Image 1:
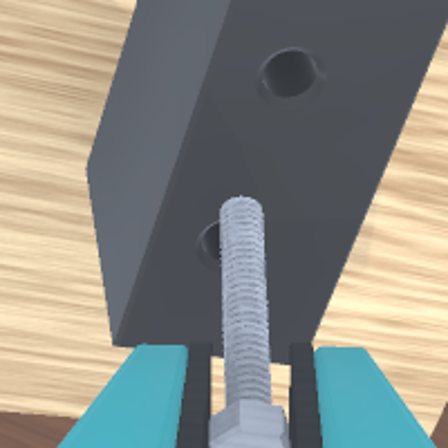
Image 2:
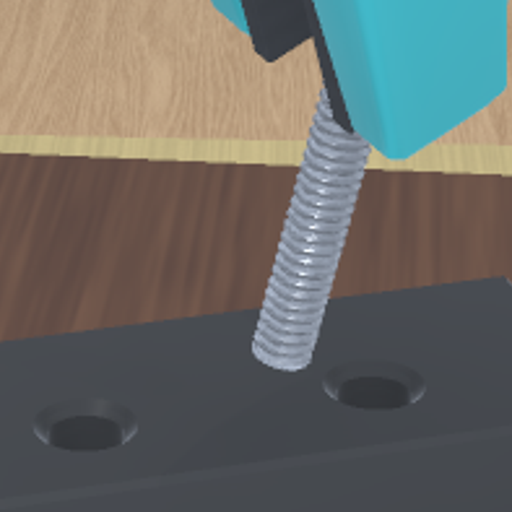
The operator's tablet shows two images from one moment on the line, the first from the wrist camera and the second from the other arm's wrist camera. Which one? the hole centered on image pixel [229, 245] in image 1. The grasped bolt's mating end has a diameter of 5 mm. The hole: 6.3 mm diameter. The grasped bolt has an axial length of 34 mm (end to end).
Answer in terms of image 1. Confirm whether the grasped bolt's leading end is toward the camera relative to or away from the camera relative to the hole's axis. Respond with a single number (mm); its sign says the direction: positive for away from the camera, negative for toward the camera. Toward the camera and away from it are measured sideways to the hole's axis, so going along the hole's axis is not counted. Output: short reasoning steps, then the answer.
Image 1: tip at (241, 210), hole at (229, 245)
Image 2: tip at (280, 355), hole at (374, 384)
Let g be the gap along the axis, d the offset away from image 1's camera, and s the offset to the right in image 1
s ≈ 2.5 mm
In image 1 it looks -3.6 mm out along the axis: 0.63 g + 0.77 d - 0.01 s = -3.6
In image 2 it looks 1.9 mm out along the axis: 0.87 g + 0.38 d + 0.31 s = 1.9
Solving: g = 5.2 mm, d = -8.9 mm
=> -8.9
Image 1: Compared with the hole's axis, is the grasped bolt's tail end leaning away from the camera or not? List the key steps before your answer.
Tip at (241, 210)
30 mm back along its center line: (249, 421)
If it were straight, that would be at (292, 387)
The difference has a component of 25.2 px away from the camera
At about 7.03 px/mm, that's 25.2 / 7.03 = 3.6 mm
Its tail end leans asin(3.6 / 30) = 7° that way, so its tip points toward the camera
=> yes
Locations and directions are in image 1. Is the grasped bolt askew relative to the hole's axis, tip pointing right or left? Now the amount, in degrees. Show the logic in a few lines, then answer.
Tip at (241, 210)
30 mm back along its center line: (249, 421)
If it were straight, that would be at (292, 387)
The difference has a component of 50.6 px left
At about 9.94 px/mm, that's 50.6 / 9.94 = 5.1 mm
Its tail end leans asin(5.1 / 30) = 10° that way, so its tip points right
=> 10 degrees right
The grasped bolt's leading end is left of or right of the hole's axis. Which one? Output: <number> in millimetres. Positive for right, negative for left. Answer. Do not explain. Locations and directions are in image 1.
2.5
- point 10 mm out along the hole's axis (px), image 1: (243, 297)
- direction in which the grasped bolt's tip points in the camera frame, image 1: [-0.08, -0.68, 0.73]
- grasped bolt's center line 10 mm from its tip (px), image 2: (310, 246)
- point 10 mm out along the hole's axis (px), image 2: (380, 275)
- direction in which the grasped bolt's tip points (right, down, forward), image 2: [-0.19, 0.83, 0.53]
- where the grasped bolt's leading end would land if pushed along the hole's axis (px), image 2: (278, 411)
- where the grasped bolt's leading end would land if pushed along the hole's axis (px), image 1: (233, 184)
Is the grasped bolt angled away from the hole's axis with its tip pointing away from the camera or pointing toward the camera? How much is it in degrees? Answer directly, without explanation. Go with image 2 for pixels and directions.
1 degree away
